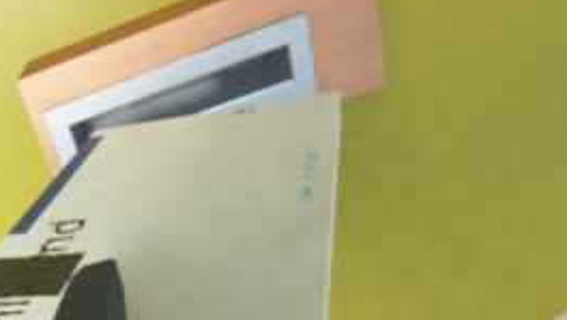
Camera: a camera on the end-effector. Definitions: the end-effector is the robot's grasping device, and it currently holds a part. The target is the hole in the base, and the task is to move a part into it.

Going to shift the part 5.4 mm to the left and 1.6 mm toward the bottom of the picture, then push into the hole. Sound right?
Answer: No. Tilt the part's rear end 17.8 deg to the right and 6.9 deg toward the top of the picture, pivoting on its tip. Twist it 5.6 deg anticlockwise, as seen from its rear end. Then make that move, and guide it straight in.

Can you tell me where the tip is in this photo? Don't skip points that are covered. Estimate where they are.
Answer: (209, 123)

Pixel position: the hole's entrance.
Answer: (178, 103)

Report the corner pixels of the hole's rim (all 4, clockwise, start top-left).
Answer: (69, 126), (286, 45), (292, 80), (79, 156)

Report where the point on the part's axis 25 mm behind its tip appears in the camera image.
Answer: (193, 155)

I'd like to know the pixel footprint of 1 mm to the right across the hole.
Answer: 2.9

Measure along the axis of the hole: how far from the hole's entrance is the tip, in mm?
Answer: Hard to tell from nearly end-on: roughly 31 to 56 mm. A side view would help.

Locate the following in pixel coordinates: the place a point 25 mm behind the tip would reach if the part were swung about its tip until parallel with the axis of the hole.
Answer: (224, 145)

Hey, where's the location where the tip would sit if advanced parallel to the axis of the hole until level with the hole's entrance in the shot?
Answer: (194, 99)

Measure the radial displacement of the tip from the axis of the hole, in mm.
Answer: 5.7 mm
